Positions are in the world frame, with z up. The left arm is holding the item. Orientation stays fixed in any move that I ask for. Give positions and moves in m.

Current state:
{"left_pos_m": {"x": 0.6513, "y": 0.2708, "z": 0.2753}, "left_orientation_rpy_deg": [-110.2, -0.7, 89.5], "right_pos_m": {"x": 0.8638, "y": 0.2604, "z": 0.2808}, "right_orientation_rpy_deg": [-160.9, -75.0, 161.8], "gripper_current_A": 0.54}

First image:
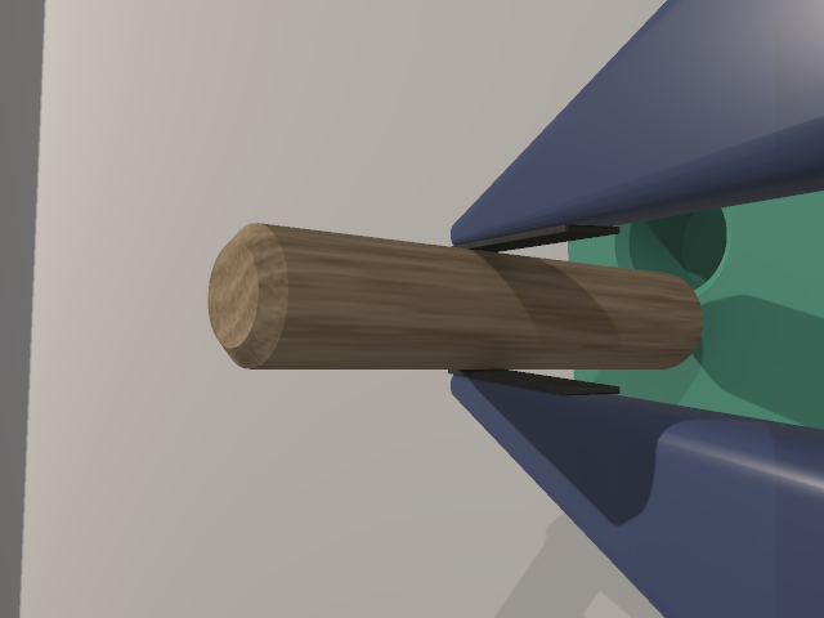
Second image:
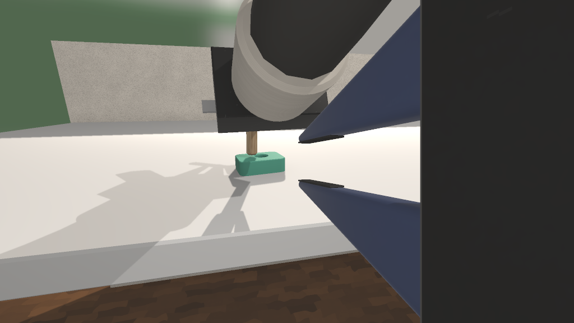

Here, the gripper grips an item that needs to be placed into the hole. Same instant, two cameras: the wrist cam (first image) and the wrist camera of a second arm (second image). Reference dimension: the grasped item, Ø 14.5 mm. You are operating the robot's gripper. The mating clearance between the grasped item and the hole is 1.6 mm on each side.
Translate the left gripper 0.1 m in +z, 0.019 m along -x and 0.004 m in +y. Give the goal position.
{"x": 0.6323, "y": 0.2748, "z": 0.3753}

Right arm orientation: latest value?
[-160.9, -75.0, 161.8]

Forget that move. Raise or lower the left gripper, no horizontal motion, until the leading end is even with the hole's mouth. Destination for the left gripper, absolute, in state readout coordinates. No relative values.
{"x": 0.6513, "y": 0.2708, "z": 0.2720}
